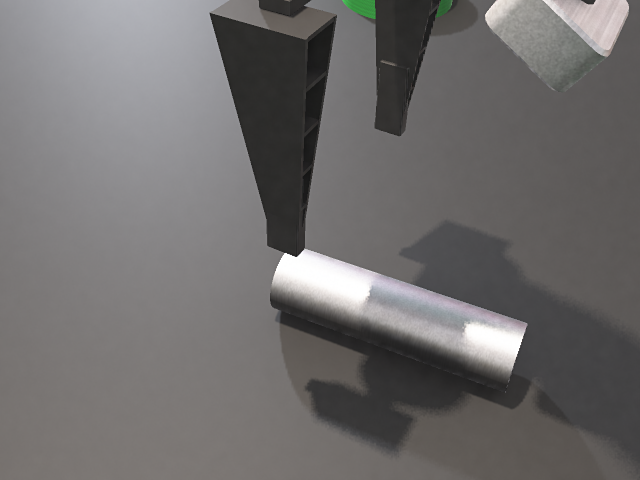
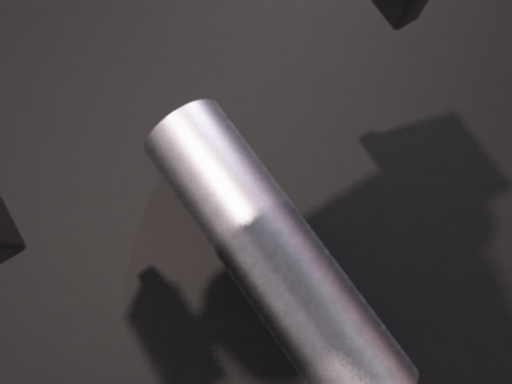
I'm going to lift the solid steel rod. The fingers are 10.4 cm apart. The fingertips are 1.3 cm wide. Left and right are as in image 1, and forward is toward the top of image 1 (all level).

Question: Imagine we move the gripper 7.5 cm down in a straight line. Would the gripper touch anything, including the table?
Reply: No.
